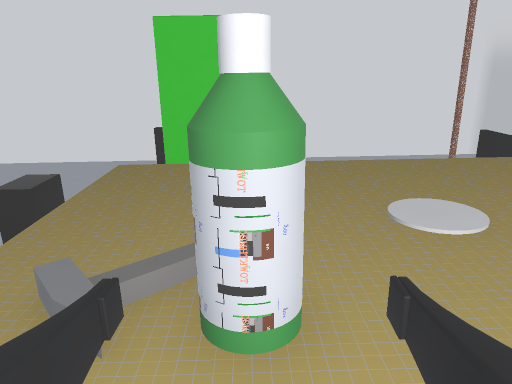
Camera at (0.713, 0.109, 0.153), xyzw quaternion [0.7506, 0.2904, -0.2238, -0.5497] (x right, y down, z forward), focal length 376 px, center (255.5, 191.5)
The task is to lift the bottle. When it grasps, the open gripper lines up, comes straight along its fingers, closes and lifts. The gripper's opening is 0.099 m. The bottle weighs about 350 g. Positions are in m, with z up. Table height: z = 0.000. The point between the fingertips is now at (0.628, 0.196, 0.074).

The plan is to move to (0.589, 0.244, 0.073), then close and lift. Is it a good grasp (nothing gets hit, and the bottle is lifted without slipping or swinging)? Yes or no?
No

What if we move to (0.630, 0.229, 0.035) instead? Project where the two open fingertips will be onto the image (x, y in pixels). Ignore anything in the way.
(200, 342) and (416, 342)

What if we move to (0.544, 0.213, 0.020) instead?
(88, 312) and (255, 311)

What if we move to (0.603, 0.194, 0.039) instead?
(98, 347) and (322, 347)

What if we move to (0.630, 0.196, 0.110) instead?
(112, 209) and (403, 206)

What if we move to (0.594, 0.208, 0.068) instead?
(110, 270) and (326, 269)

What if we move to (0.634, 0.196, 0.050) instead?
(137, 358) and (397, 357)
